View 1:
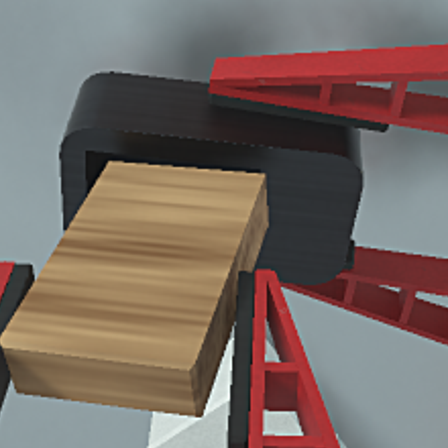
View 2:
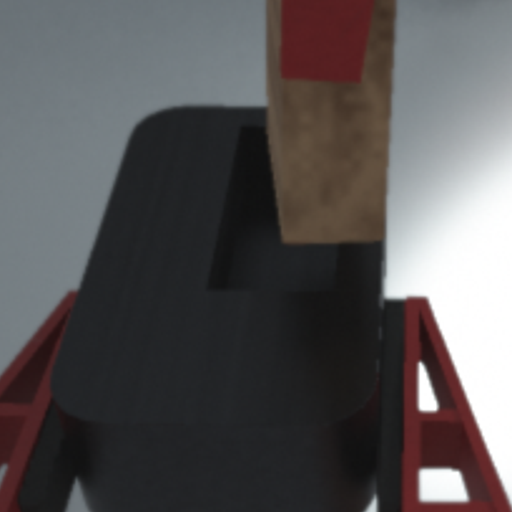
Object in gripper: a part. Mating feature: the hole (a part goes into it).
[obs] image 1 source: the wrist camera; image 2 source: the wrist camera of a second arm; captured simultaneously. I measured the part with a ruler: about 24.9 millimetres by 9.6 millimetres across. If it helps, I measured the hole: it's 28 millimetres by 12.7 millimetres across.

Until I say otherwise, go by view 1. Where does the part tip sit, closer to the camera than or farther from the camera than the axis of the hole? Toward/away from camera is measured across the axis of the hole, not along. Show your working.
View 1: tip at [190, 190], hole at [171, 190]
View 2: tip at [320, 184], hole at [283, 201]
Let g be the gap along the axis, d the offset away from view 1's camera, and s the offset to the right in view 1
s ≈ 2.9 mm
In view 1 it looks -0.4 mm out along the axis: 0.65 g + 0.76 d - 0.01 s = -0.4
In view 2 it looks 4.0 mm across the axis (right is positive): -0.98 d - 0.22 s = 4.0
Solving: g = 5.0 mm, d = -4.7 mm
So: Closer
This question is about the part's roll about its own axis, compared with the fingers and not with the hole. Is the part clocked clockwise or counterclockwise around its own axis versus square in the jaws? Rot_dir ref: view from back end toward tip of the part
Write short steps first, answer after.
Across its tip, its midline runs from [118, 184] to [263, 197]
Square in the fingers, that would run from [118, 179] to [263, 202]
So it's rolled about 5° counterclockwise
So: Counterclockwise
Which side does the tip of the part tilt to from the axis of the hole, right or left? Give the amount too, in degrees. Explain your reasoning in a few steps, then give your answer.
Tip at [190, 190]
30 mm back along its center line: [128, 322]
If it were straight, that would be at [168, 335]
The difference has a component of 42.1 px left
At about 7.62 px/mm, that's 42.1 / 7.62 = 5.5 mm
Its back end leans asin(5.5 / 30) = 11° that way, so its tip points right
So: 11° right
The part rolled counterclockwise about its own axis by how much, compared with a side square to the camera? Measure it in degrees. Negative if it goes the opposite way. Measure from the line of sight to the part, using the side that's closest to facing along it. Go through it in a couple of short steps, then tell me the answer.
Across its tip, its midline runs from [118, 184] to [263, 197]
Square to the camera, that would run from [121, 158] to [258, 222]
So it's rolled about 26° counterclockwise
So: 26
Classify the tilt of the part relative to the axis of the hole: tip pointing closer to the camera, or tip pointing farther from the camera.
Farther
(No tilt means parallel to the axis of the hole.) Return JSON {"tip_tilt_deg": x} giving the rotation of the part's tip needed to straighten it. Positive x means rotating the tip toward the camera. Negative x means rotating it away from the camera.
{"tip_tilt_deg": 2}
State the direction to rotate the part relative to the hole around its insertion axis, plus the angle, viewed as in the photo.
clockwise, 10°
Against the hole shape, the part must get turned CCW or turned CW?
CW
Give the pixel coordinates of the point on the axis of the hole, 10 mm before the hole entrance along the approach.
[164, 231]
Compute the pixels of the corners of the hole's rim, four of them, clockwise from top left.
[85, 150], [260, 169], [252, 227], [87, 209]
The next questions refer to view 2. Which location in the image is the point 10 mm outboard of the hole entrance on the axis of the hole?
[277, 124]
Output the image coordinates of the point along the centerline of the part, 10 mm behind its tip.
[322, 93]
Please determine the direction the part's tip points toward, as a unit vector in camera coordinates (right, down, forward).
[-0.06, 0.85, 0.52]
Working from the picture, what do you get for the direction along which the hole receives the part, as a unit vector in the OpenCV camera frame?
[-0.02, 0.74, 0.67]
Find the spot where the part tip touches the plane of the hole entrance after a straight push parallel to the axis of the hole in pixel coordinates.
[322, 221]
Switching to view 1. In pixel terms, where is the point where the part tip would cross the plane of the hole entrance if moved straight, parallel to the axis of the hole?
[193, 171]
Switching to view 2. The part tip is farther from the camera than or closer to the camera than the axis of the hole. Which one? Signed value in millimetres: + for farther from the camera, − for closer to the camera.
-3.8
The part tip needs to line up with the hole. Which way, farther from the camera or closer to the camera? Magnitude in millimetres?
3.8 mm farther
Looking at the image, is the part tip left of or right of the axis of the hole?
Right
